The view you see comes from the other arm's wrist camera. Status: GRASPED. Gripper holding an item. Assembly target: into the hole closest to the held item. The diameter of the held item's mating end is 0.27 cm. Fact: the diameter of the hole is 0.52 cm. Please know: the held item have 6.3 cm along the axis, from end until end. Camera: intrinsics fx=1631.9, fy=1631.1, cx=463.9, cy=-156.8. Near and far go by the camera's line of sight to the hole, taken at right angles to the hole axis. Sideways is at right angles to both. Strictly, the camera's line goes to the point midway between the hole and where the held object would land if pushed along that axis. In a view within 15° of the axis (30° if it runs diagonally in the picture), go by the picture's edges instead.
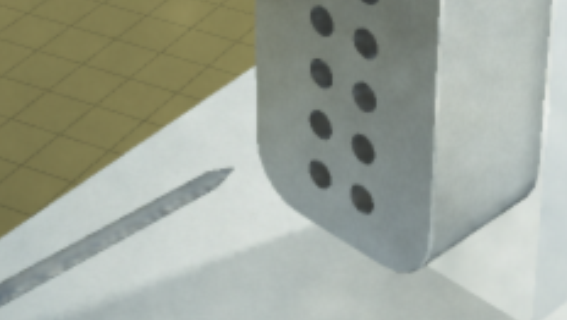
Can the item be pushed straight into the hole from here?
Yes. It's lined up and straight, so guide it straight in.
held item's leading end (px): [233, 168]
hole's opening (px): [364, 97]
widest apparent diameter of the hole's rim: 34 px
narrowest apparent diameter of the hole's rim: 21 px
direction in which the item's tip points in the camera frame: [0.66, -0.27, 0.70]
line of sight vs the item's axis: 58 degrees
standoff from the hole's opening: 26.5 mm
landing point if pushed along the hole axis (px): [364, 97]
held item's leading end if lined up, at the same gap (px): [233, 168]
